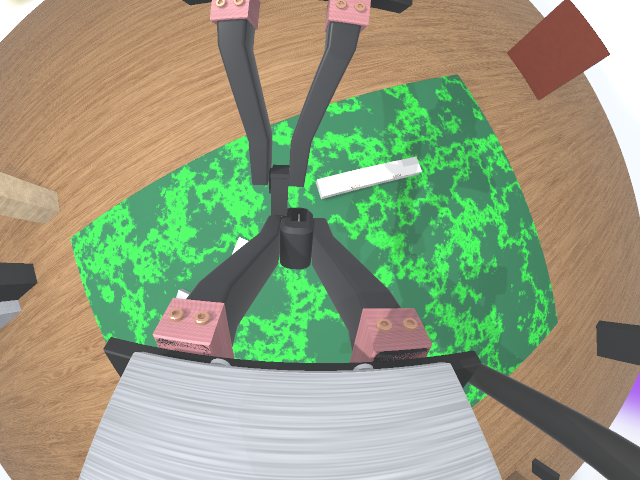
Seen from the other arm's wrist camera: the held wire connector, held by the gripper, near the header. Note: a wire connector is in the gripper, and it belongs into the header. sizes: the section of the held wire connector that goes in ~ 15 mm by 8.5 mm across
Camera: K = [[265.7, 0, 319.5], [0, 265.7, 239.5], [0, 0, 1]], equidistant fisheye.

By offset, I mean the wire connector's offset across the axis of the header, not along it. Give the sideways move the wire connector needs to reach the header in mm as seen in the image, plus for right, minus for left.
+10.8 mm
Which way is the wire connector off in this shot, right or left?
It's off to the left.
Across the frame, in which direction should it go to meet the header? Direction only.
right
